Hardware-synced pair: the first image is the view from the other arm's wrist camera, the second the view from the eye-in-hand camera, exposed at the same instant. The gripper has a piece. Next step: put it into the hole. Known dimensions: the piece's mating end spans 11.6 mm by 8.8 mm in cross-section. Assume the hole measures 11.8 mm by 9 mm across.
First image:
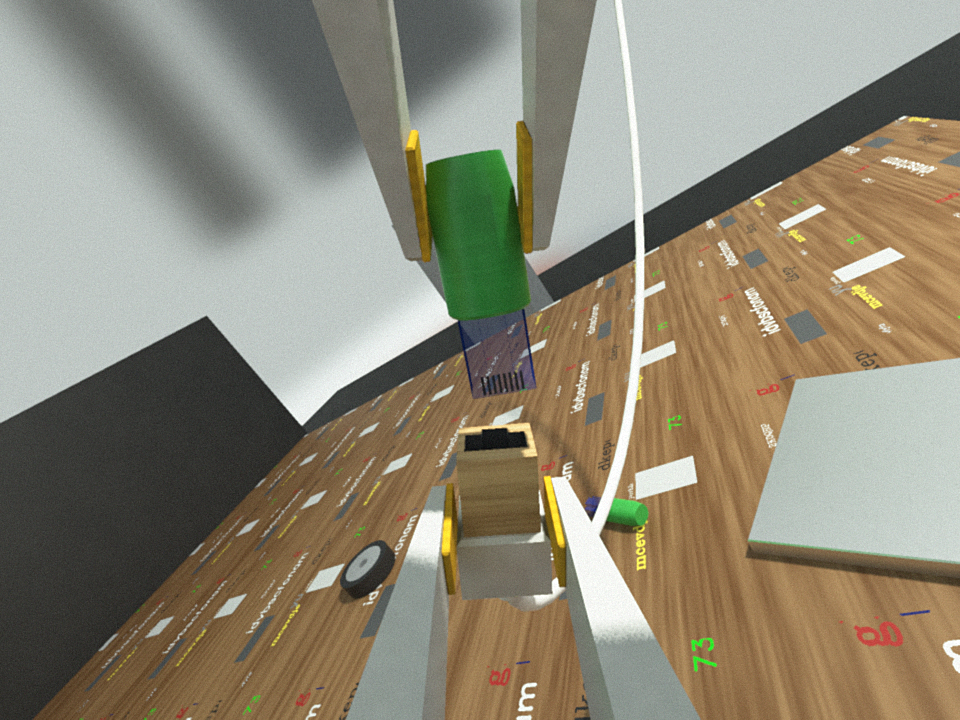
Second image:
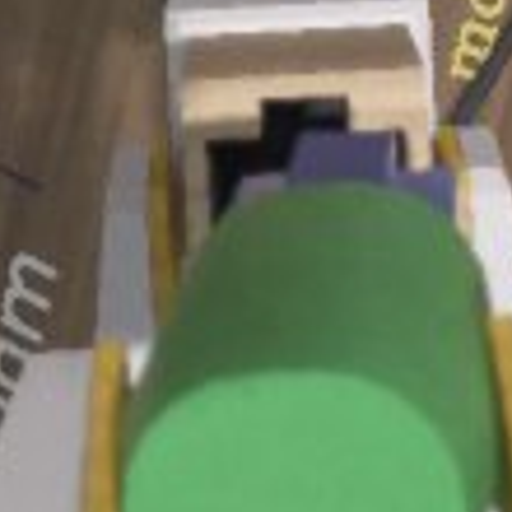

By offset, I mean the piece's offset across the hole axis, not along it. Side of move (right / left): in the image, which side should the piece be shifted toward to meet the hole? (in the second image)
Left

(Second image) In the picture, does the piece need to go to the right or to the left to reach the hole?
It needs to go to the left.

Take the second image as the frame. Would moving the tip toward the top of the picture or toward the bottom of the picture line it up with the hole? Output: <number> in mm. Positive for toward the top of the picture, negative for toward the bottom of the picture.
-0.3

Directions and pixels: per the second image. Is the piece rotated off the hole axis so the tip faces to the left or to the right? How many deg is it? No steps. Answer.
5.5 degrees right

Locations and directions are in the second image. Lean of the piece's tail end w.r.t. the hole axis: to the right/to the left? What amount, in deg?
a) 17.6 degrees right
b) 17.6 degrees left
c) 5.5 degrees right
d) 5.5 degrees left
d
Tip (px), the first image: x=503, y=388
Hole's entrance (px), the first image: x=495, y=441
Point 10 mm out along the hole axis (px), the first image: x=491, y=392
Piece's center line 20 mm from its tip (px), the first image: x=485, y=282
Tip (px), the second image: x=354, y=231
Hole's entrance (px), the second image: x=308, y=191
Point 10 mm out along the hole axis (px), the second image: x=312, y=234
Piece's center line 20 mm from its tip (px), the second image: x=330, y=345
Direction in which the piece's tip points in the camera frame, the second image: [0.09, -0.05, 0.99]
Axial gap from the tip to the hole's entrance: 10.6 mm
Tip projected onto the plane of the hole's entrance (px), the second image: x=347, y=185
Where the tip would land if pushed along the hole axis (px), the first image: x=507, y=439
